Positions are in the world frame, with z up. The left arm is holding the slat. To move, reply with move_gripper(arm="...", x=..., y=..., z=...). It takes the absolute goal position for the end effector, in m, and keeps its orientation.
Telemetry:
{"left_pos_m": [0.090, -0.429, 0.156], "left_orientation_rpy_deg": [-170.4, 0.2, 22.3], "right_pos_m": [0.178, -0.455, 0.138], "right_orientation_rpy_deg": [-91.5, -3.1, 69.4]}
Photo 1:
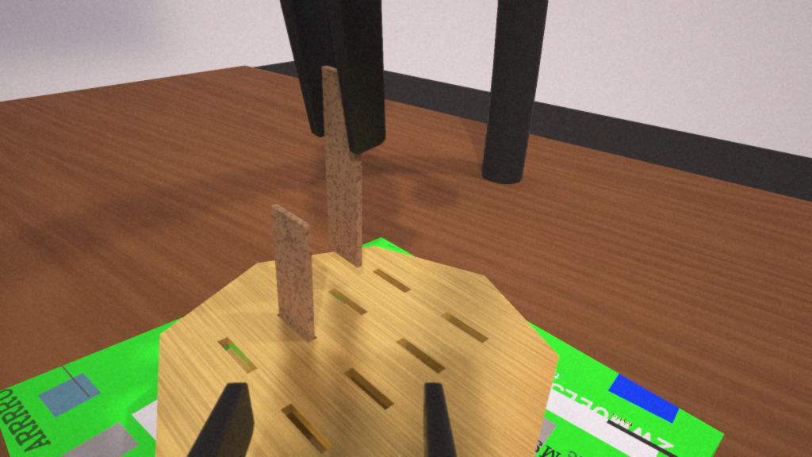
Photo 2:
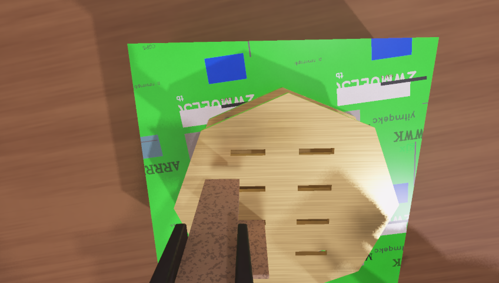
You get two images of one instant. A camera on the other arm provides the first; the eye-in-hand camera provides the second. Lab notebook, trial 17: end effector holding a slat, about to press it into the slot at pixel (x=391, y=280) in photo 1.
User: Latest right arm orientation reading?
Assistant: [-91.5, -3.1, 69.4]
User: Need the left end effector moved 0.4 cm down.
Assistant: move_gripper(arm="left", x=0.090, y=-0.429, z=0.152)
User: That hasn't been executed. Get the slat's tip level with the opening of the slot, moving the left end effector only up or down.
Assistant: move_gripper(arm="left", x=0.090, y=-0.429, z=0.148)
